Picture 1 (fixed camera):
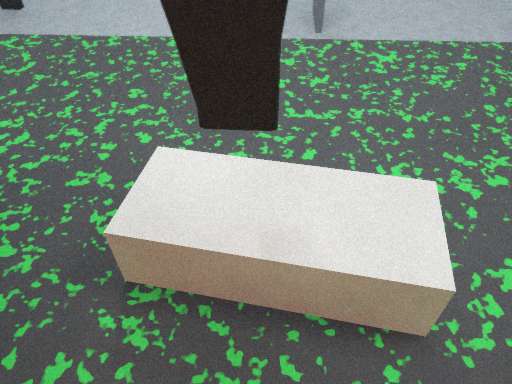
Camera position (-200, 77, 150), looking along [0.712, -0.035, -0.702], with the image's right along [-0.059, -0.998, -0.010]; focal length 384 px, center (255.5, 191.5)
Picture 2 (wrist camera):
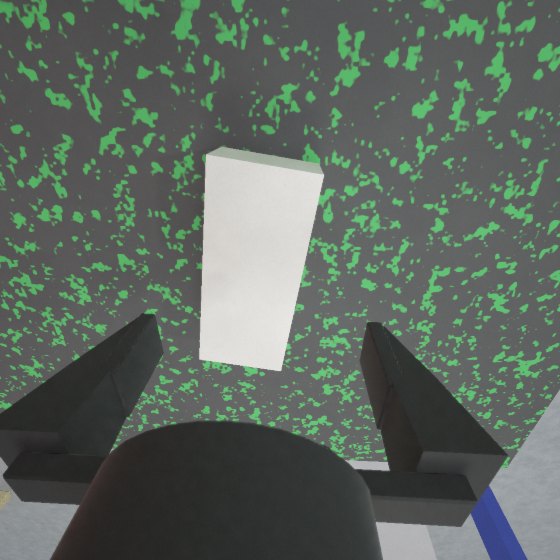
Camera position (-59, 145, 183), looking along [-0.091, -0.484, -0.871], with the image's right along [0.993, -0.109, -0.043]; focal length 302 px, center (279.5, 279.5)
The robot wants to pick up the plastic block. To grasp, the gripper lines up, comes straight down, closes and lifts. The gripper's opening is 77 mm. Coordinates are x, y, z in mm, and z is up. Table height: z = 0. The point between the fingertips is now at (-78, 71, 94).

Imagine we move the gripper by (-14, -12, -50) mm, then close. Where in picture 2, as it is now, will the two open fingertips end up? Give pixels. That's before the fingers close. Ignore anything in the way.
(177, 294) and (318, 299)

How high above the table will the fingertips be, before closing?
44 mm

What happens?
The fingers miss it, and close on air.

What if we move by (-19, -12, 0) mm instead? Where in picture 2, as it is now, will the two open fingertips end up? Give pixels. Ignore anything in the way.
(123, 358) and (313, 367)

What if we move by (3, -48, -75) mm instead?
(228, 317) and (343, 321)
